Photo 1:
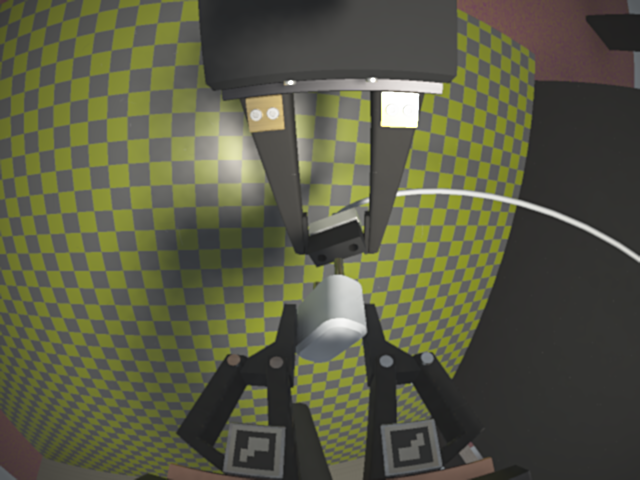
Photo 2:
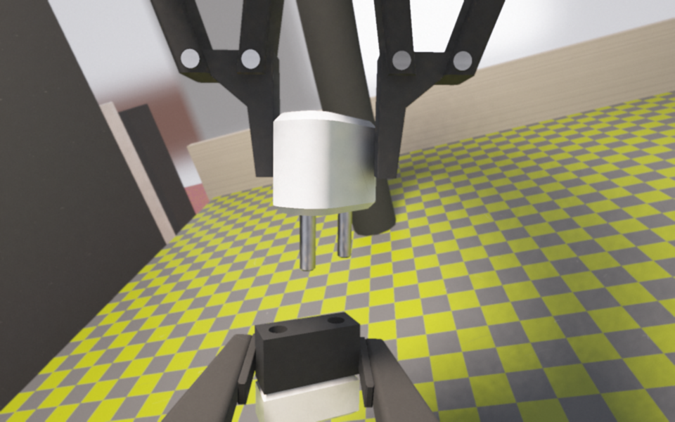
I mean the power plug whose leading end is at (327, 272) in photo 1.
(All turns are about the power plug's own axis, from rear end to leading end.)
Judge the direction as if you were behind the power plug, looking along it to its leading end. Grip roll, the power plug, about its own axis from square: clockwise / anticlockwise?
Clockwise
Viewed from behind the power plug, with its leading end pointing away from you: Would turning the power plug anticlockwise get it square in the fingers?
Yes
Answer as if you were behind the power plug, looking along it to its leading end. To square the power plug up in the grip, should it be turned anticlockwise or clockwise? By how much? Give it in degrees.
Anticlockwise, 32 degrees
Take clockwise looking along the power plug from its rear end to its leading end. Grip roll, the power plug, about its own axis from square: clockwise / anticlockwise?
Clockwise
